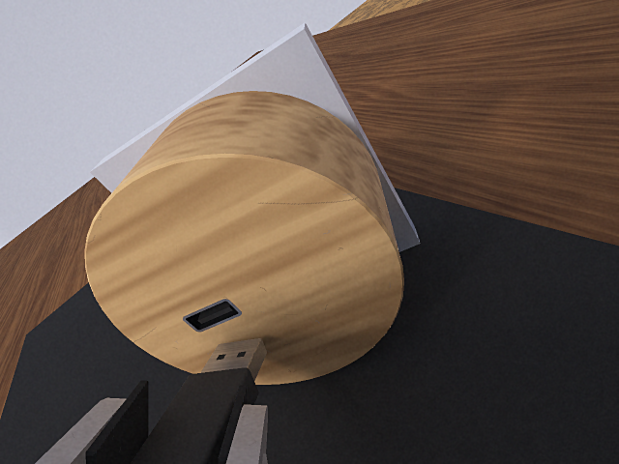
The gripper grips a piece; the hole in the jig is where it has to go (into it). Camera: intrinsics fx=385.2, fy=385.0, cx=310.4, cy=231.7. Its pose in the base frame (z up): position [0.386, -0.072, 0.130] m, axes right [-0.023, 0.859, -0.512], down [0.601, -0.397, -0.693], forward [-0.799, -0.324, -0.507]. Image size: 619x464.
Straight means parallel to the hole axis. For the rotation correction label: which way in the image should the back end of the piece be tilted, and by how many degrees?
Right, 13.1°
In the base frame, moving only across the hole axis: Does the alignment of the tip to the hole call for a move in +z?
yes
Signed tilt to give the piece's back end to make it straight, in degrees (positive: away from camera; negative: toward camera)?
+12.2°
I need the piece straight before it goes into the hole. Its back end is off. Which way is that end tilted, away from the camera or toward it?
Toward the camera.
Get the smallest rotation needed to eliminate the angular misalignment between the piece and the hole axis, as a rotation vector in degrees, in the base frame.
[0, 18, 0]
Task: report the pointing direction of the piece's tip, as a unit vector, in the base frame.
[-0.95, 0.00, -0.31]
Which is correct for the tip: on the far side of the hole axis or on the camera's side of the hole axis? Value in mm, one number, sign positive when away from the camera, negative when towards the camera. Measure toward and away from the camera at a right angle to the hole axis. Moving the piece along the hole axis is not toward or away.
8.0
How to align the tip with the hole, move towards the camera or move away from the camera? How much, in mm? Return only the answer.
towards, 8.0 mm
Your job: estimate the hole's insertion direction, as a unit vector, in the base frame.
[-1.00, -0.01, 0.00]
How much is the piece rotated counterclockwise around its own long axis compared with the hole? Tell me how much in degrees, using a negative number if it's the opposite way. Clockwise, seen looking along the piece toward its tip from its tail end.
-13.0
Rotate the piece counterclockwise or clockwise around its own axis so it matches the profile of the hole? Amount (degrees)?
counterclockwise, 13.0°
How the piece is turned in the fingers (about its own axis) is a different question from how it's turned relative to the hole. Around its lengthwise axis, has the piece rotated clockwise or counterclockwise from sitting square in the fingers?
counterclockwise
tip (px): (242, 348)
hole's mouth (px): (211, 315)
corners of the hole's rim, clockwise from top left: (184, 318), (226, 300), (239, 313), (198, 330)
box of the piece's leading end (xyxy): [218, 337, 267, 358]
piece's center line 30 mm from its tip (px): (184, 456)
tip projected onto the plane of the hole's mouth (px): (243, 343)
